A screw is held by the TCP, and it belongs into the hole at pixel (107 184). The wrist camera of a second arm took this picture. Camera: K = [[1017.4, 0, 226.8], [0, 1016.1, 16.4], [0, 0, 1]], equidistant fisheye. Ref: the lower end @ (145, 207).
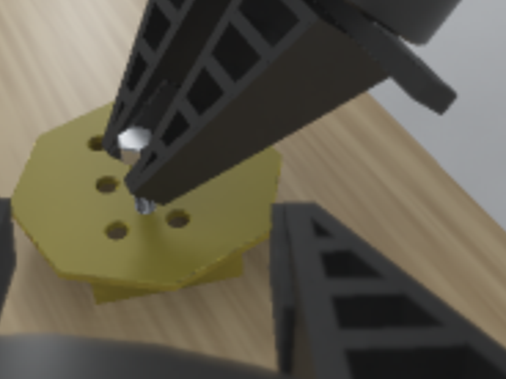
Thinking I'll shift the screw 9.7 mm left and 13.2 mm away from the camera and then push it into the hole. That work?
Yes. It's already straight, so go ahead.
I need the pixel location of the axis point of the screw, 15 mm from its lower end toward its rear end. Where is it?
(140, 168)
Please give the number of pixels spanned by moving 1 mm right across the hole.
3.5
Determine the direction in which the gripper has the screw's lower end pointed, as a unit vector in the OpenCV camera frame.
[0.04, 0.82, 0.57]
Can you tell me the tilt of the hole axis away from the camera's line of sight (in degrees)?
46
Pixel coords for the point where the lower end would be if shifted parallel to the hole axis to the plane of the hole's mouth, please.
(146, 211)
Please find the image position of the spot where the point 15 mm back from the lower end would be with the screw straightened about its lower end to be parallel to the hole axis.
(140, 168)
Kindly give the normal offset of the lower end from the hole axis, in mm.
16.4
